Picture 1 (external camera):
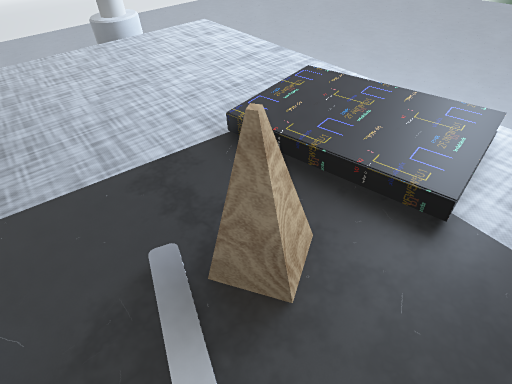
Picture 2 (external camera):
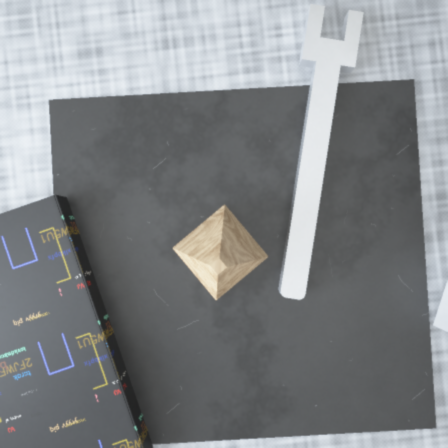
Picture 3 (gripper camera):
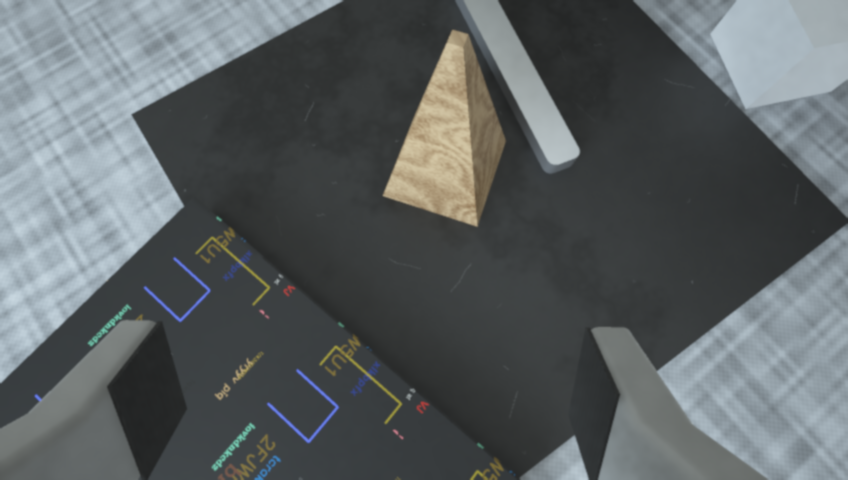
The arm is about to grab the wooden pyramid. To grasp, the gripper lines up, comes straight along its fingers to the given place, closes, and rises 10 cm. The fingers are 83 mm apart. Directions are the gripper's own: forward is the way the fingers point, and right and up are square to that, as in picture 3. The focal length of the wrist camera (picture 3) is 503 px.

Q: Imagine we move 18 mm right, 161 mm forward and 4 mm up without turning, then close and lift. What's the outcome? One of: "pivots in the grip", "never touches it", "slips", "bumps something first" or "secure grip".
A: secure grip

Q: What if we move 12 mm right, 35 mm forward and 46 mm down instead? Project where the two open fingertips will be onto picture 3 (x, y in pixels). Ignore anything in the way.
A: (297, 403) and (565, 407)

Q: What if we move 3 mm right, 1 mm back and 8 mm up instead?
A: (176, 340) and (596, 346)

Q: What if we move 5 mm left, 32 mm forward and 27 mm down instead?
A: (230, 361) and (516, 365)
